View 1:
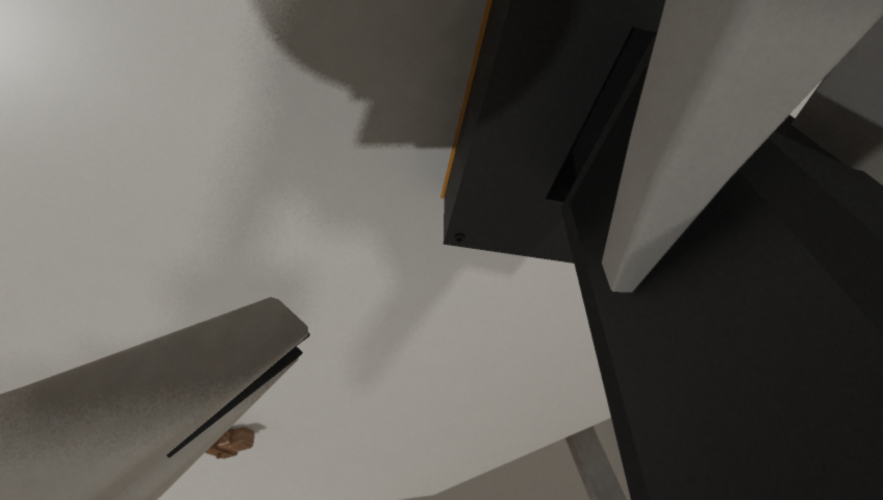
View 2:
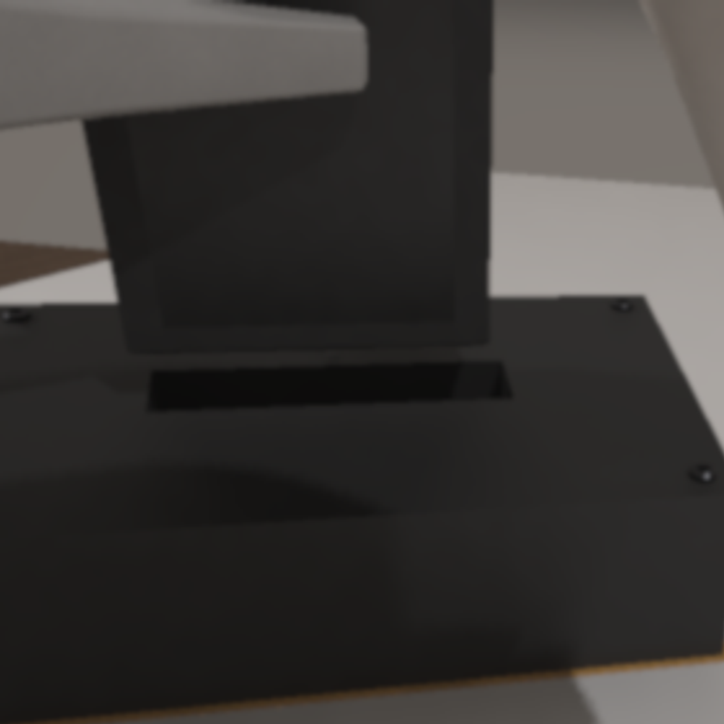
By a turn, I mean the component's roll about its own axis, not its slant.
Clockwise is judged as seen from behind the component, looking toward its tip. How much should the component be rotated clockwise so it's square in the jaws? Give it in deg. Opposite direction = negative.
-8
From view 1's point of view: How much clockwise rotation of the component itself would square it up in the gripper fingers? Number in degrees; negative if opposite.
-8
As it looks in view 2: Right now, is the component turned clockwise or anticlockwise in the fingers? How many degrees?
Clockwise, 8 degrees
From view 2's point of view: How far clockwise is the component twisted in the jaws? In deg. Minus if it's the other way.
8
